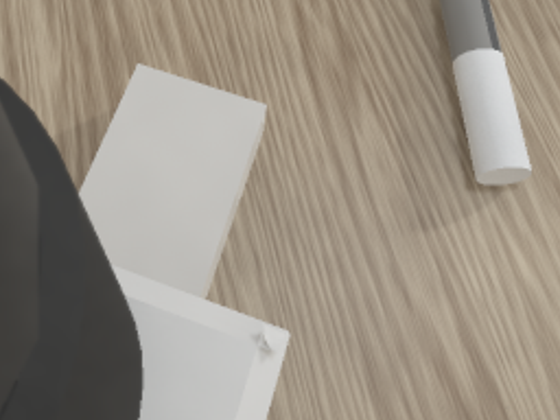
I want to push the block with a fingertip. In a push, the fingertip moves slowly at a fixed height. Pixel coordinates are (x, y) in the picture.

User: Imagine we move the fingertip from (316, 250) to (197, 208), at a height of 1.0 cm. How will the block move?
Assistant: It slides along with almost no turn.
